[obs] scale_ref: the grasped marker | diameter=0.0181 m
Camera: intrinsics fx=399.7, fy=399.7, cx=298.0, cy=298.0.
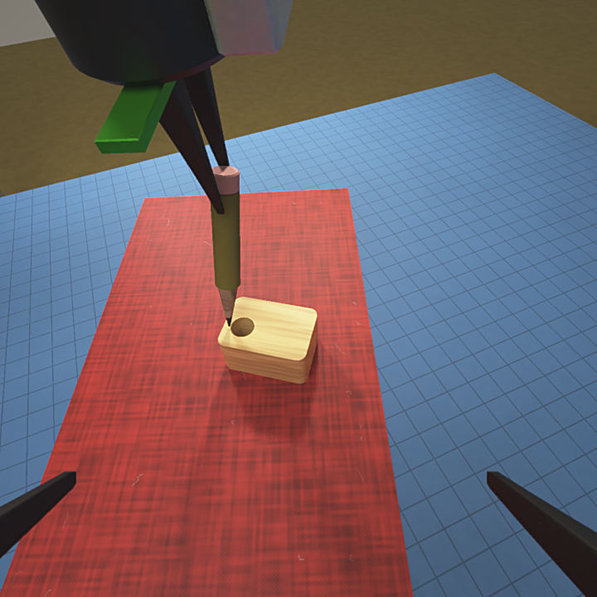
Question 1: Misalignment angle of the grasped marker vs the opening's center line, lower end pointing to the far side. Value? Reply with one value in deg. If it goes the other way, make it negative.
-11.4
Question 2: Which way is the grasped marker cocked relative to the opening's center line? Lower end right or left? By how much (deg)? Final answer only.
11.2° left
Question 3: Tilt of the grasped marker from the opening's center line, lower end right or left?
Left
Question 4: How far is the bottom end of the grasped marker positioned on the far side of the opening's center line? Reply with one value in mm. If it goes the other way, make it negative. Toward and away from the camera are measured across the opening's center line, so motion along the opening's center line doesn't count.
3.5
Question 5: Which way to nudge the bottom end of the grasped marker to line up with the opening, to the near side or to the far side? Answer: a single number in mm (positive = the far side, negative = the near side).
-3.5
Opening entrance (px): [242, 327]
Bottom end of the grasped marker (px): [229, 325]
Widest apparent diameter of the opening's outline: 24 px
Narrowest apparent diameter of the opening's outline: 19 px
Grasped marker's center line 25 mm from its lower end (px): [228, 300]
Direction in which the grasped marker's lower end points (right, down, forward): [-0.08, 0.80, 0.59]
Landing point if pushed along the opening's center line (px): [229, 327]
